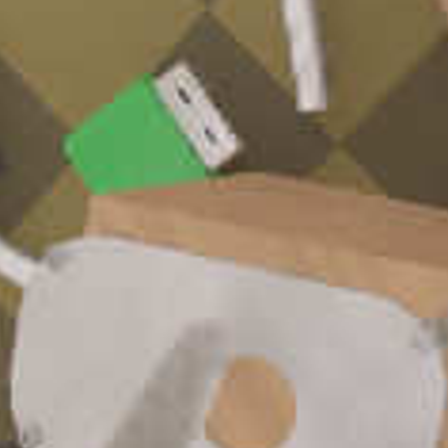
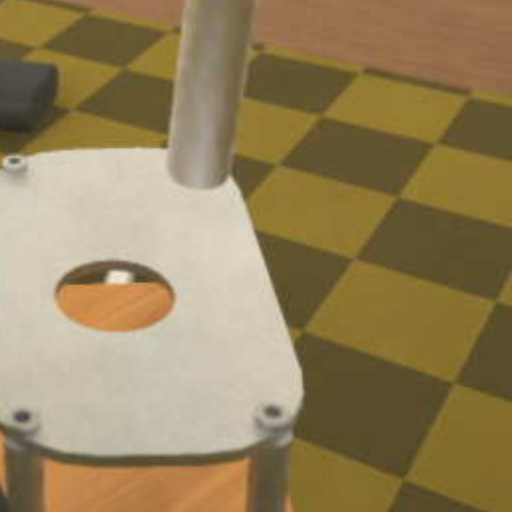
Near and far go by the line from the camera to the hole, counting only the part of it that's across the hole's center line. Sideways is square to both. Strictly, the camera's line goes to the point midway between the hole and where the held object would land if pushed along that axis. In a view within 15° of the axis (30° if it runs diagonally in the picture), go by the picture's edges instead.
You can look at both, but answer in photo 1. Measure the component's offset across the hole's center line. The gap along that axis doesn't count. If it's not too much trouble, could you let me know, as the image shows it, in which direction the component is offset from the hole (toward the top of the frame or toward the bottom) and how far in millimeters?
Toward the top of the frame, 11.5 mm

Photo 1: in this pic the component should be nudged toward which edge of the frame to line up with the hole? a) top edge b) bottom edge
b

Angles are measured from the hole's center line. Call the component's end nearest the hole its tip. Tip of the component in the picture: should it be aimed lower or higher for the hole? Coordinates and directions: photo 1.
lower

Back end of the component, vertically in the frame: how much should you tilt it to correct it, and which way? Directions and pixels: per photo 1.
6.9°, up

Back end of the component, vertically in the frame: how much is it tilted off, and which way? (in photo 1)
6.9°, down

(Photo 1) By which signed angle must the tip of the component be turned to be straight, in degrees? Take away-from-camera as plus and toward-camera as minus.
-12.3°

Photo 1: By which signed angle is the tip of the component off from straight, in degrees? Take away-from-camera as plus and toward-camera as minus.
+12.3°
